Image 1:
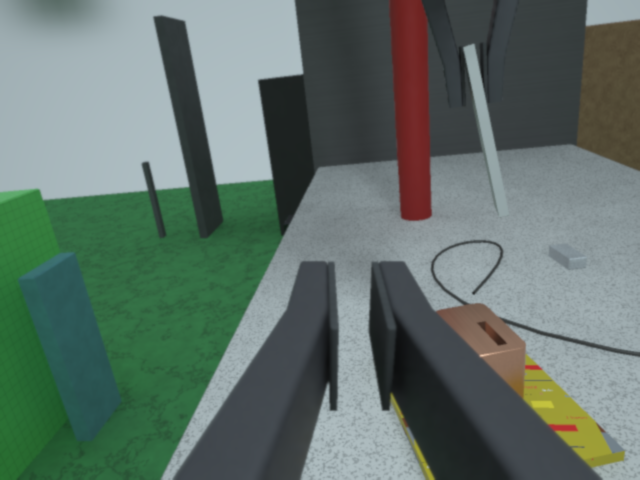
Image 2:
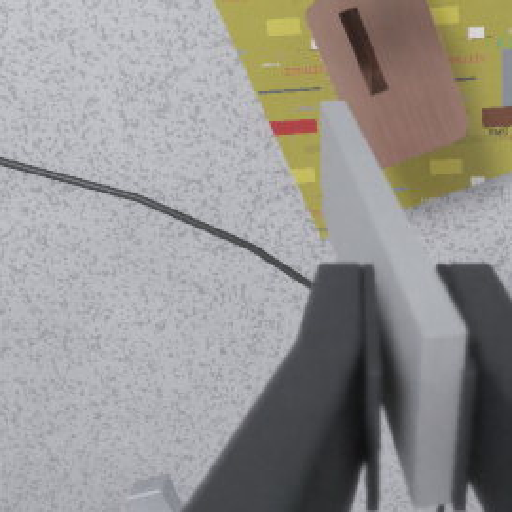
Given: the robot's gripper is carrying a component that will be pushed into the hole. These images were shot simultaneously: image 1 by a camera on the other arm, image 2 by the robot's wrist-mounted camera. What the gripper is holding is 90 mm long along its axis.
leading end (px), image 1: (501, 210)
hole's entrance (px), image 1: (491, 332)
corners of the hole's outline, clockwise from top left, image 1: (476, 322), (485, 321), (507, 343), (498, 345)
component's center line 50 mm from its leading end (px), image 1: (483, 123)
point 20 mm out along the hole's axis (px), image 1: (491, 303)
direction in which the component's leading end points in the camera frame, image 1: [0.29, 0.93, 0.24]
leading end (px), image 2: (332, 157)
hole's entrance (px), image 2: (364, 52)
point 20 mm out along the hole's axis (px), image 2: (362, 65)
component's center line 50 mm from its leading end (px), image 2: (375, 265)
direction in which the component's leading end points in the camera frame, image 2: [-0.16, -0.44, 0.89]
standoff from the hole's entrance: 74.0 mm
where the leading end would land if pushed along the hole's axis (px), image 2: (346, 83)
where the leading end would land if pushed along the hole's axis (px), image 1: (498, 324)
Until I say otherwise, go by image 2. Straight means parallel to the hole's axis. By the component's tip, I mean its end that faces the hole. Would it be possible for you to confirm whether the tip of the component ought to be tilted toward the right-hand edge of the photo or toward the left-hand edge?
It ought to be tilted toward the right-hand edge.
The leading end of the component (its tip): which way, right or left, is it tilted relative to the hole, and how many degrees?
Left, 11°
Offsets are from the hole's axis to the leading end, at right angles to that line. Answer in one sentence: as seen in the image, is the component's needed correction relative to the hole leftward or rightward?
Its needed correction is rightward.
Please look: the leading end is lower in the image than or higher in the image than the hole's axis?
lower
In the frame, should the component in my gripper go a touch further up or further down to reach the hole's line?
up
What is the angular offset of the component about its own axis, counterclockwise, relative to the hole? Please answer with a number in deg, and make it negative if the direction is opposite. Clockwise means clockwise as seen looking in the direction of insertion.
-22
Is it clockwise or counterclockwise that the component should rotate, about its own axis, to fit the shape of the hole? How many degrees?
counterclockwise, 22 degrees
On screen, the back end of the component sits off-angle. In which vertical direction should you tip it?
Up
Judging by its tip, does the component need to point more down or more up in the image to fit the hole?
down
